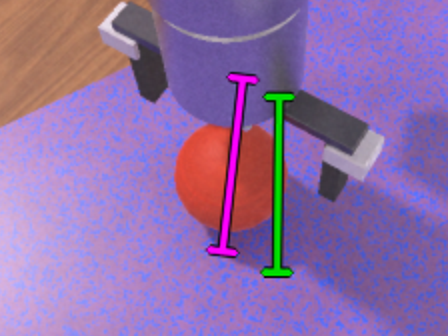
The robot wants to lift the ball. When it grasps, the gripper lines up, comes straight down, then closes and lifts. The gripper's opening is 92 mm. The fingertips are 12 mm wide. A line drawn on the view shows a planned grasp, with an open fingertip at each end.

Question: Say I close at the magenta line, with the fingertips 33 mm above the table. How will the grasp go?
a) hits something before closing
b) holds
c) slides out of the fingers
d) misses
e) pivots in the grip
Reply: b
